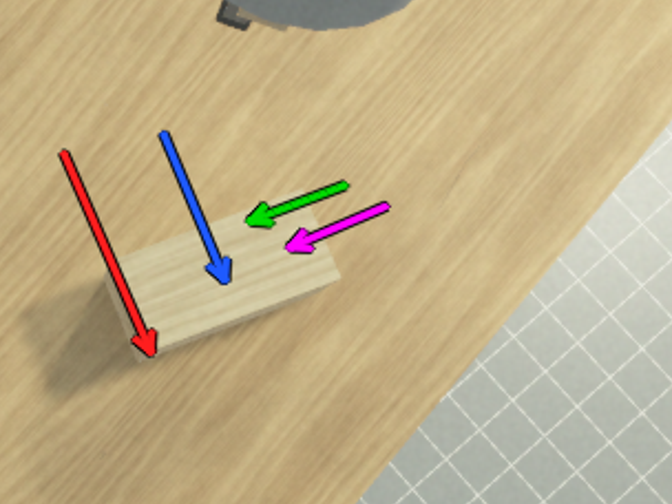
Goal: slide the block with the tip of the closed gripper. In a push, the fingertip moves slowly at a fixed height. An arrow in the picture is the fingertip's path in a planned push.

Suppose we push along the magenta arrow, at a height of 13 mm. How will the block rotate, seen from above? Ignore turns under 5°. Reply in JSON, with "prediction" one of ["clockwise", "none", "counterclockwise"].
{"prediction": "none"}
